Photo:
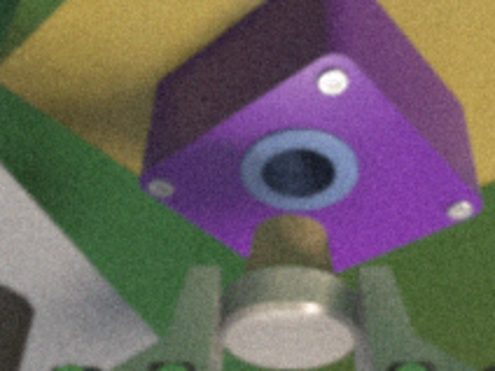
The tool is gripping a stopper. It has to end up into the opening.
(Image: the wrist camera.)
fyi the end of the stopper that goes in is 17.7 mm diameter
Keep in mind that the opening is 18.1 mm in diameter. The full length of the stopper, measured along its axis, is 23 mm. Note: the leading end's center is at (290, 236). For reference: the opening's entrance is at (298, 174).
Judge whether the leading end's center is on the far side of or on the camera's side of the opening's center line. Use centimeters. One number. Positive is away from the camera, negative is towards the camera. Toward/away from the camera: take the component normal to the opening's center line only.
-1.51
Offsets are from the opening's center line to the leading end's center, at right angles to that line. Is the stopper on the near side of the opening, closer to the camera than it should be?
Yes
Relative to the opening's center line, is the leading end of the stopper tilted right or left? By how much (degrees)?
0 degrees
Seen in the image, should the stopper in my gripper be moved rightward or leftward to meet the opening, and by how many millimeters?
Rightward, 1.8 mm
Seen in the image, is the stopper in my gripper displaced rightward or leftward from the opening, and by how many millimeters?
Leftward, 1.8 mm
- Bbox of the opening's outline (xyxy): [261, 148, 336, 198]
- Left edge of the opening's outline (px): (261, 174)
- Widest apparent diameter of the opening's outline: 75 px
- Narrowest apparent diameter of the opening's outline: 50 px
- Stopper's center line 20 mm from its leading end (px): (288, 326)
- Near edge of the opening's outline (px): (299, 148)
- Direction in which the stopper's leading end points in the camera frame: [0.03, -0.82, 0.56]
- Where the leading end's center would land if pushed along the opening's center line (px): (291, 128)
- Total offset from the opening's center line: 1.52 cm
